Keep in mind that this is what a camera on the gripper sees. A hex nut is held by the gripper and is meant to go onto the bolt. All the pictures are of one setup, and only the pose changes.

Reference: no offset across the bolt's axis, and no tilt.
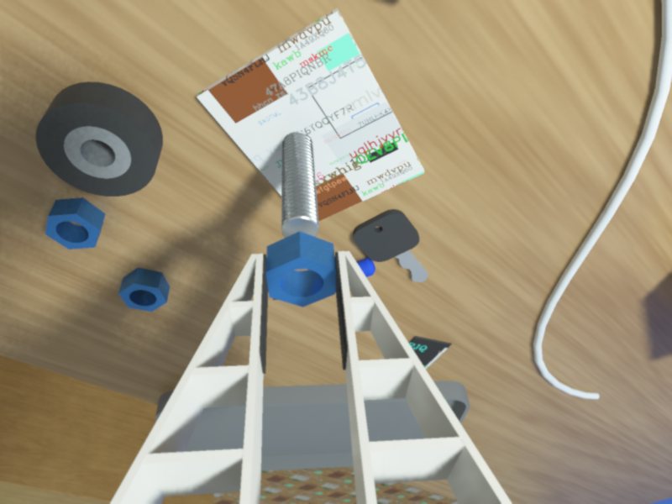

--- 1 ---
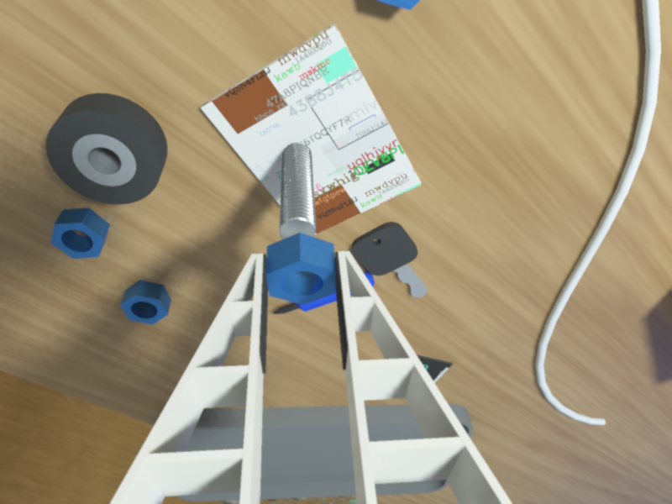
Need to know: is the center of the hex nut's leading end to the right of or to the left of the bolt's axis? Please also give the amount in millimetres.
1.0 mm right

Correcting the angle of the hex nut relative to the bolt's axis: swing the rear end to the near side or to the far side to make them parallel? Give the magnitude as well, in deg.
10° to the near side

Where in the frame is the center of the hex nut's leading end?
[301, 255]

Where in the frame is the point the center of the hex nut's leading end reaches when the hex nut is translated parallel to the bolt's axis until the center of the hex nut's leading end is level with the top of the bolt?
[300, 226]

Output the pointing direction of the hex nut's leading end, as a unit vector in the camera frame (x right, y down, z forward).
[-0.05, -0.79, 0.62]

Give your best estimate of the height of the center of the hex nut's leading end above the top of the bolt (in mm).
13.8

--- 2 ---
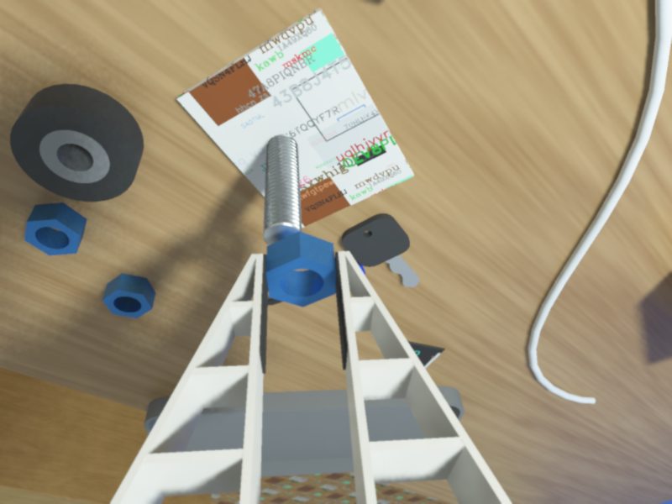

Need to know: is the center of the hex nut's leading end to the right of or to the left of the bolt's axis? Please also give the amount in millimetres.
5.3 mm right

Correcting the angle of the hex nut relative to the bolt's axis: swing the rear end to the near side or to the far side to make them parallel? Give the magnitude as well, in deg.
0°

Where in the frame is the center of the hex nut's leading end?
[300, 257]

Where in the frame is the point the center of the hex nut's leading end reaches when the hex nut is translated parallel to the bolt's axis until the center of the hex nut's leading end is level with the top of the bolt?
[300, 241]

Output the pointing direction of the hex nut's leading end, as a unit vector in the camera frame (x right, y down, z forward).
[-0.07, -0.72, 0.69]

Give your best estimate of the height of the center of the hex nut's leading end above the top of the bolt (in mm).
6.4

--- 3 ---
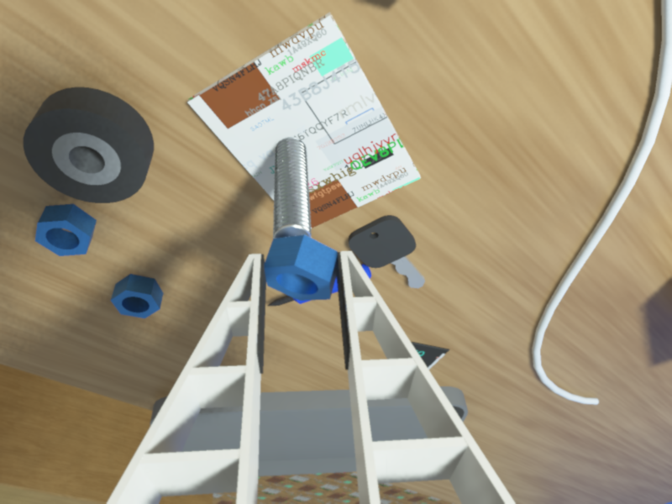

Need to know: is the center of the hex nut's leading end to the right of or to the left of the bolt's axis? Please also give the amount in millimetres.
4.2 mm right

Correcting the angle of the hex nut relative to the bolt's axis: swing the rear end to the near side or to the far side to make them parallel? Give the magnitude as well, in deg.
14° to the near side

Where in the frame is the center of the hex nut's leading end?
[306, 254]

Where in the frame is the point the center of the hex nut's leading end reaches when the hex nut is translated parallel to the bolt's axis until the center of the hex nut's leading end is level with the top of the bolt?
[305, 237]

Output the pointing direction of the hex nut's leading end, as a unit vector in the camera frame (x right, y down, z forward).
[0.24, -0.84, 0.49]

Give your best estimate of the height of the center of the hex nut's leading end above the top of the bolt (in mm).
7.0
